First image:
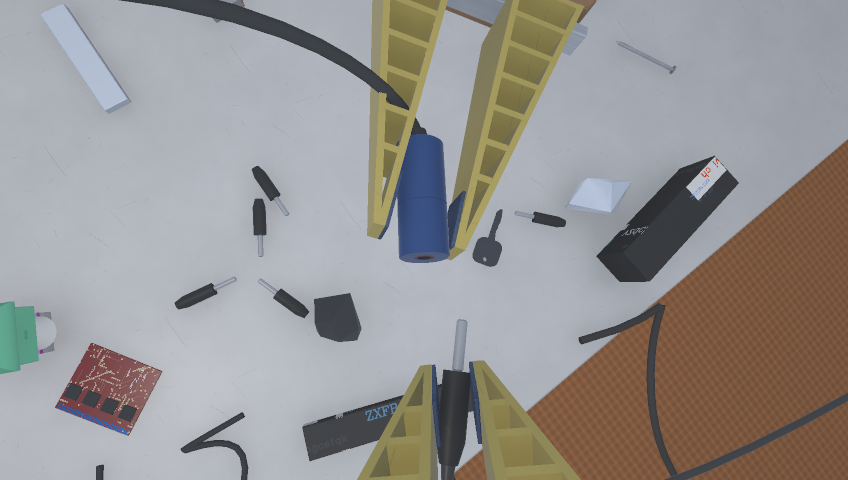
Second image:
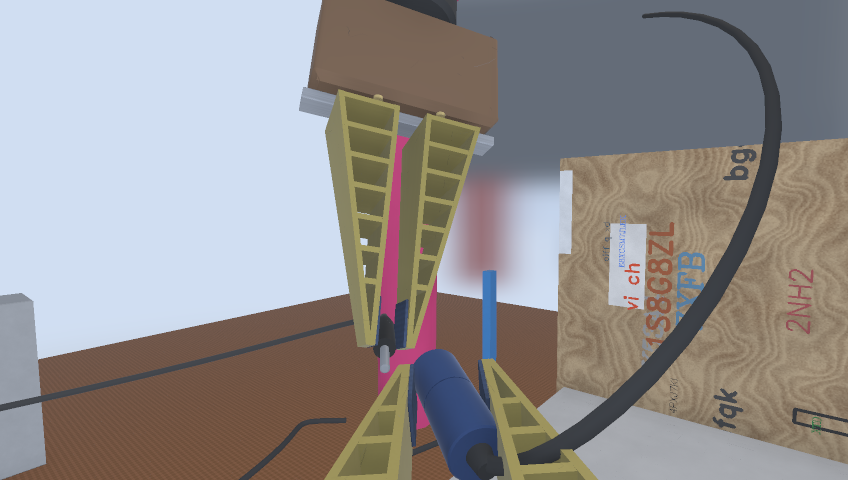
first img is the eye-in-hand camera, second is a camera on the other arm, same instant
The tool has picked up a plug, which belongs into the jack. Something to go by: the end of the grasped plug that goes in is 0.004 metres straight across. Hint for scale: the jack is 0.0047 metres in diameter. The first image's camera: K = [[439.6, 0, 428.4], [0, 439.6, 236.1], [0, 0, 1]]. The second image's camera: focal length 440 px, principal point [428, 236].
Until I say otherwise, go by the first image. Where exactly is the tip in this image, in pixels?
[462, 319]
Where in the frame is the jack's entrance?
[424, 257]
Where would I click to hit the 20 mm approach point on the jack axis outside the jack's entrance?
[426, 315]
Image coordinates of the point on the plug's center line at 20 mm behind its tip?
[456, 377]
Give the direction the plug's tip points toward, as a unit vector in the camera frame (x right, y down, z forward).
[0.12, -0.95, 0.28]
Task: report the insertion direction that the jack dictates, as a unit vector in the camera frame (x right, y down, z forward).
[-0.05, -0.96, 0.27]
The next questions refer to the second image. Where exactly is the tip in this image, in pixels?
[384, 369]
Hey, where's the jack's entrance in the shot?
[434, 370]
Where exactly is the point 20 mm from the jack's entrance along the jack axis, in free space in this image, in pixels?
[420, 345]
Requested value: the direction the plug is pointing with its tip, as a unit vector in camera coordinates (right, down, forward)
[0.11, 0.22, -0.97]
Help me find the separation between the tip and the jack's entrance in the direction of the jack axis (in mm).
21.0
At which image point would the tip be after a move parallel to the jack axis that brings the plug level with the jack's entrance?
[395, 399]
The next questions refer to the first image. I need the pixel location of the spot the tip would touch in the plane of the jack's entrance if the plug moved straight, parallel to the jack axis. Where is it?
[458, 263]
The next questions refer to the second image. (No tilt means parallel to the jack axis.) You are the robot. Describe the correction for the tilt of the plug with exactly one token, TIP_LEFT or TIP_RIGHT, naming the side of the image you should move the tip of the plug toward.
TIP_RIGHT
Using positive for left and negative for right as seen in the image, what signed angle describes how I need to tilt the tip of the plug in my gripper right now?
-8°
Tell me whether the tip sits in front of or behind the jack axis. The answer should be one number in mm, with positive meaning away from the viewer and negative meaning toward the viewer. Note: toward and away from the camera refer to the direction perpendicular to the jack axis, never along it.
3.7
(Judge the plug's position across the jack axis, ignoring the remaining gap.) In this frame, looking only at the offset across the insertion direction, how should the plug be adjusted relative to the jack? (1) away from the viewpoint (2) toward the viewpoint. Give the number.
2
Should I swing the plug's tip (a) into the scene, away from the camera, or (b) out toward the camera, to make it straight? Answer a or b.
a
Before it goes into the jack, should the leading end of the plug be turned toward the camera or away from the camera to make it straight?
away
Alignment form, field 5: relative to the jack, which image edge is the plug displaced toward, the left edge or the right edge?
Left edge
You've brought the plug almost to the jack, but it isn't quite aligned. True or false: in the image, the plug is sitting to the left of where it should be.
True
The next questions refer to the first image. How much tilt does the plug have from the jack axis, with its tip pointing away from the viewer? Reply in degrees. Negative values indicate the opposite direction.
1
